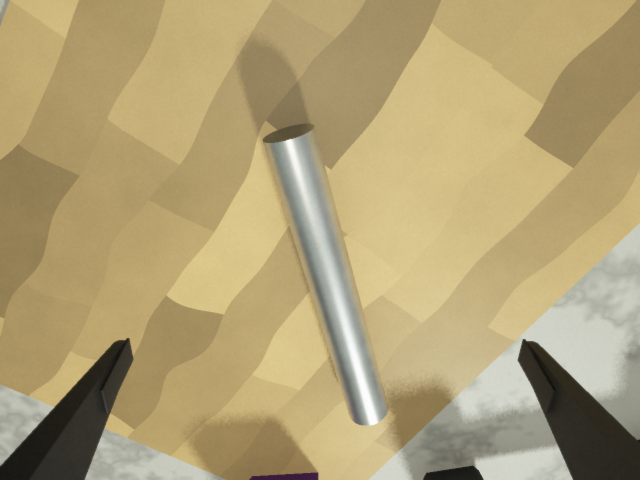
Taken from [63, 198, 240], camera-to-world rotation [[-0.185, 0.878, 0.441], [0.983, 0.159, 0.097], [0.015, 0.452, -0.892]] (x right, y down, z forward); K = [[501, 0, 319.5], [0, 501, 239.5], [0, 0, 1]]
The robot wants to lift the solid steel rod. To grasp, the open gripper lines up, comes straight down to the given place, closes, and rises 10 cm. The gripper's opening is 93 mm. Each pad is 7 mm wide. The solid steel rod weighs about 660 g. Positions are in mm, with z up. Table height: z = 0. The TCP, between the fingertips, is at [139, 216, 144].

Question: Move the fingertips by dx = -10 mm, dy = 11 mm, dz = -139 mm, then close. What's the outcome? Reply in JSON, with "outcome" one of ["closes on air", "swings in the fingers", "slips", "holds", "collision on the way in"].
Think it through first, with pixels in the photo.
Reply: Open fingertips: [249, 148] and [442, 150]
Their height above the table: 5 mm
Way in: clear.
The fingers overlap it by 20 mm from their tips.
Width at the pads: 25 mm
Once gripped, the pads press on it about 10° from head-on.
Weight: about 660 g
Center of mass: [334, 291], 79 mm horizontally from the middle of where it's gripped
That's more twist than the pads can resist.
Answer: {"outcome": "swings in the fingers"}
